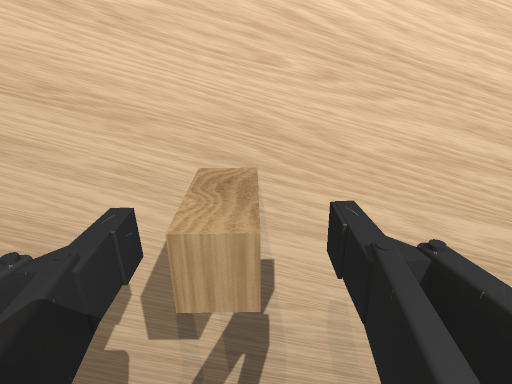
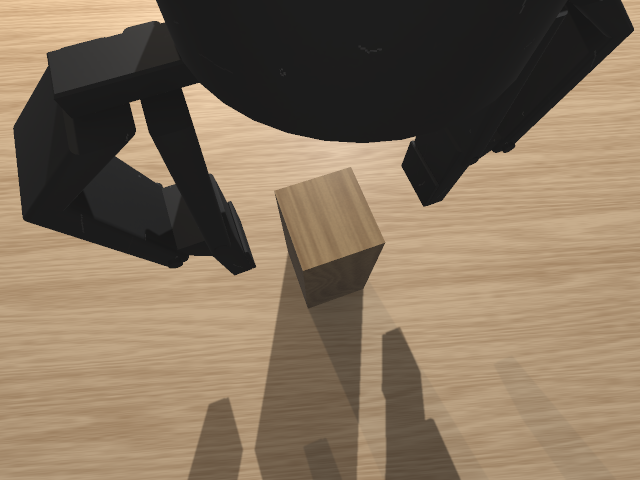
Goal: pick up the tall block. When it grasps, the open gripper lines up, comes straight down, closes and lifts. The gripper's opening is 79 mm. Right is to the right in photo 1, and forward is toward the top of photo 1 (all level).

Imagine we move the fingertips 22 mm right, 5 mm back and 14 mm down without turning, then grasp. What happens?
A finger hits the tall block on the way in.

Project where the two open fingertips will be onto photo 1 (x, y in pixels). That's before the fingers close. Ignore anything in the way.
[197, 225] and [366, 220]

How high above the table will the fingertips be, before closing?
40 mm
